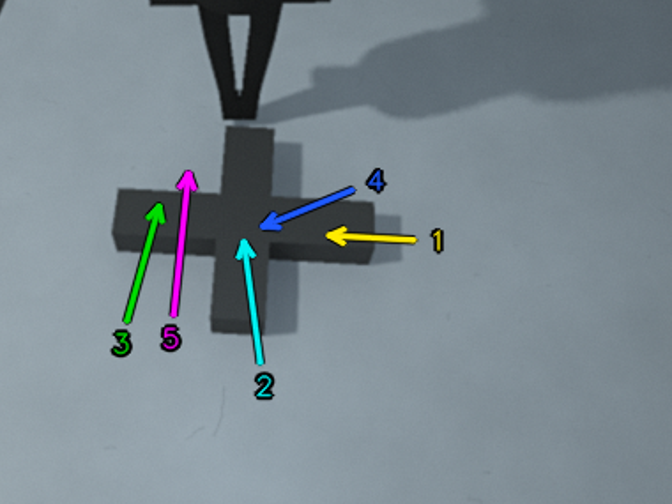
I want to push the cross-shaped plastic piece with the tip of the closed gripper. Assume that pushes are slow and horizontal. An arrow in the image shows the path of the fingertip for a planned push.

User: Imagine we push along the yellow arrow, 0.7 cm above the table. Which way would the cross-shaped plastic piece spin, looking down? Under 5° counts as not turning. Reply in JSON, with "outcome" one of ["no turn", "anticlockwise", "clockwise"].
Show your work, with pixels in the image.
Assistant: The push goes from (413, 240) to (329, 235).
In the image, it goes mostly left.
The center of mass is at (244, 226).
The push's line passes through the center of mass.
Pushing left, through the center of mass, slides it with almost no turn.
Answer: {"outcome": "no turn"}
